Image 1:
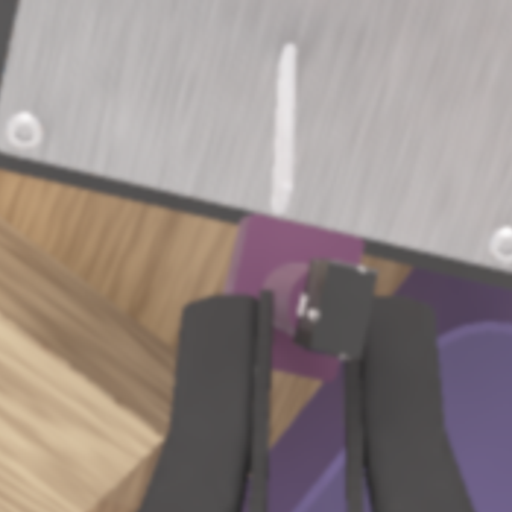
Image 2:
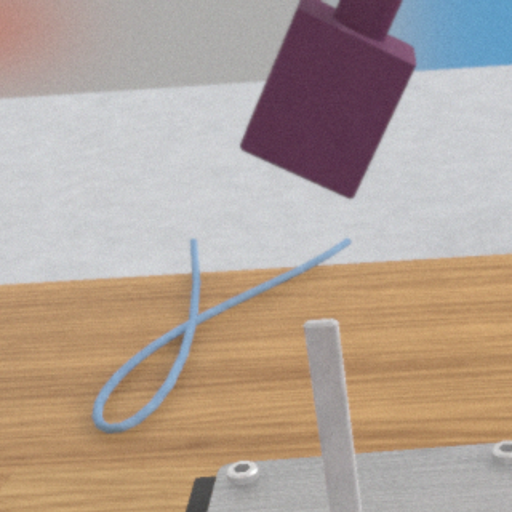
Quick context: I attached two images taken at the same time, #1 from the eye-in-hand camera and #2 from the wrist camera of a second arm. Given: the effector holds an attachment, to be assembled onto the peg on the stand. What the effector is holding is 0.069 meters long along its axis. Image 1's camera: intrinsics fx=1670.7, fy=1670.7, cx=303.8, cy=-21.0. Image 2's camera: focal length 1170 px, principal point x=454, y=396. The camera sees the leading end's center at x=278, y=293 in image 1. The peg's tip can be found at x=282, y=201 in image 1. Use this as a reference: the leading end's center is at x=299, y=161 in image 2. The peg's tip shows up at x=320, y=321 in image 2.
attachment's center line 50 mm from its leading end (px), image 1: x=320, y=304
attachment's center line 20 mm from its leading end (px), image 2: x=359, y=26
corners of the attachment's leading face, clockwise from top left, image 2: x=247, y=123, x=354, y=173, x=353, y=201, x=237, y=149
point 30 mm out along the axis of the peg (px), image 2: x=293, y=119
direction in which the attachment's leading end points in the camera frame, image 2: [-0.44, 0.81, 0.39]
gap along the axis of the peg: 2.41 cm
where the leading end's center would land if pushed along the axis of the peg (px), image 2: x=320, y=320
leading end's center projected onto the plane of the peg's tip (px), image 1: x=282, y=200

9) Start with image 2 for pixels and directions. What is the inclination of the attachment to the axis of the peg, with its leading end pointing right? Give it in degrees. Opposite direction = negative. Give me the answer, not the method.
-30

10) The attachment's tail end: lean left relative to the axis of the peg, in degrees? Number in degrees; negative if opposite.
-30

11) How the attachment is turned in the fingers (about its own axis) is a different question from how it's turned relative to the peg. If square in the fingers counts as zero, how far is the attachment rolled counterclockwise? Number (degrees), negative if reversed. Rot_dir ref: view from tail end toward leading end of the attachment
-12
